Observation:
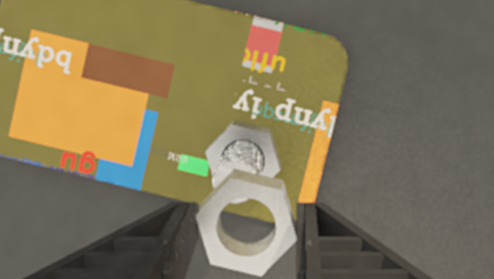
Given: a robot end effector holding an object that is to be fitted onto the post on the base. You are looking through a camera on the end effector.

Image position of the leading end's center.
(248, 215)
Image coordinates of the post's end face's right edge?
(256, 182)
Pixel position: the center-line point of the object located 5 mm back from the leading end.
(247, 222)
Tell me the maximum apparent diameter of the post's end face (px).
44 px
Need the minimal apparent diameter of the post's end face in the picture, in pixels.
43 px
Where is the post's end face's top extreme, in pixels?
(234, 160)
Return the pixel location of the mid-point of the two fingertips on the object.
(247, 220)
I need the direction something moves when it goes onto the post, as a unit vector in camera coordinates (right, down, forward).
[0.03, -0.10, 0.99]
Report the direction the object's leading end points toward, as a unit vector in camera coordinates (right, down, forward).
[0.02, -0.12, 0.99]
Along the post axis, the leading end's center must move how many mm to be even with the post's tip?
Unclear when looking along the axis: roughly 17 to 40 mm. A side view would help.
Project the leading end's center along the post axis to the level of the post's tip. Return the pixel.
(258, 180)
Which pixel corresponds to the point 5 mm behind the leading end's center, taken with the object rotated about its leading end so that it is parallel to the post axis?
(246, 221)
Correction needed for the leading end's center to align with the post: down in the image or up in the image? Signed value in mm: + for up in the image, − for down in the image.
0
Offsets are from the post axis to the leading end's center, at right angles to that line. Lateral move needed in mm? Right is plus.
-5 mm
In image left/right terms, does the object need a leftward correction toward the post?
Yes
